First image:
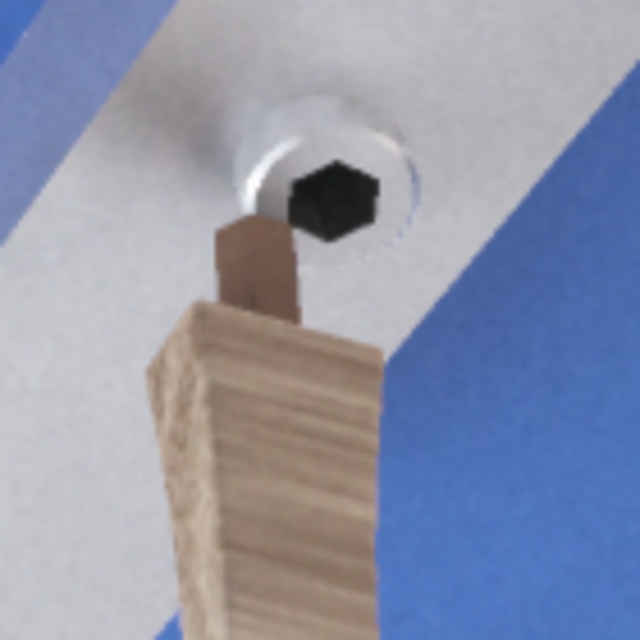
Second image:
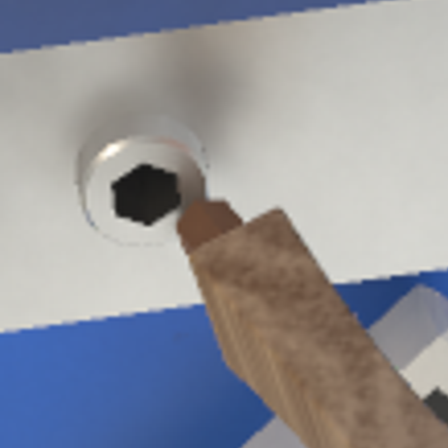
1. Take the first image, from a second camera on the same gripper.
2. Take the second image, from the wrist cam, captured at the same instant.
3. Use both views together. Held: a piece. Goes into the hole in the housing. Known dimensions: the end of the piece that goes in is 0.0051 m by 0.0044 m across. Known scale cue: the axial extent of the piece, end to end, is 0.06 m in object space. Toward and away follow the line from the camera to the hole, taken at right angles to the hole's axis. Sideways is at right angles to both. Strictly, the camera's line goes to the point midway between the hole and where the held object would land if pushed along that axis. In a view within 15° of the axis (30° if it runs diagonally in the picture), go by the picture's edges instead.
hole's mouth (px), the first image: [333, 202]
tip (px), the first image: [255, 240]
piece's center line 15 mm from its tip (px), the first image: [268, 450]
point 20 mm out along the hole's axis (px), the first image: [418, 423]
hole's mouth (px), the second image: [146, 194]
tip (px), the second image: [203, 223]
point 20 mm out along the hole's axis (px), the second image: [185, 364]
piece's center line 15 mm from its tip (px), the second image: [291, 333]
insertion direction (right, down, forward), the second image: [-0.08, -0.39, 0.92]
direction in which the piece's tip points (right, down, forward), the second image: [-0.34, -0.33, 0.88]
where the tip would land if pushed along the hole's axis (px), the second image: [201, 218]
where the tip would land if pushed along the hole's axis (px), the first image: [252, 233]
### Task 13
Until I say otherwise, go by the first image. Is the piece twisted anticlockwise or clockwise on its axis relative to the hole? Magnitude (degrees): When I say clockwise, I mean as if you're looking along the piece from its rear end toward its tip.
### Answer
12.0° anticlockwise
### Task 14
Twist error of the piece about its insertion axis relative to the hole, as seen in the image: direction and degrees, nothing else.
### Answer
counterclockwise 12.0°
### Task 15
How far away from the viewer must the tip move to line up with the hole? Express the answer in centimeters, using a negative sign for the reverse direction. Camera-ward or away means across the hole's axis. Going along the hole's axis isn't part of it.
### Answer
-0.05
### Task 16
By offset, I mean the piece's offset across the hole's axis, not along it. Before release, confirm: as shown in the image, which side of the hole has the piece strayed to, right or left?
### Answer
Left
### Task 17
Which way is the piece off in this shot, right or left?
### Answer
It's off to the left.
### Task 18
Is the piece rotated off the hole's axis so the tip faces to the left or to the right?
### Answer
right
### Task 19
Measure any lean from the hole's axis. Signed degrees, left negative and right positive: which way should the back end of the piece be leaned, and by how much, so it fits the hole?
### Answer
+11.0°
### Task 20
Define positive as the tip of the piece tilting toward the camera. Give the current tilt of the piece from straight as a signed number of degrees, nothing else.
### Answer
10.6
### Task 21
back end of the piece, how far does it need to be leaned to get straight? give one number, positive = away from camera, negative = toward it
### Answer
-10.6°
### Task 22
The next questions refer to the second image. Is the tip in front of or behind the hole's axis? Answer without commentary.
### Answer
behind
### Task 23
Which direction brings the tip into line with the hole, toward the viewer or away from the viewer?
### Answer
toward
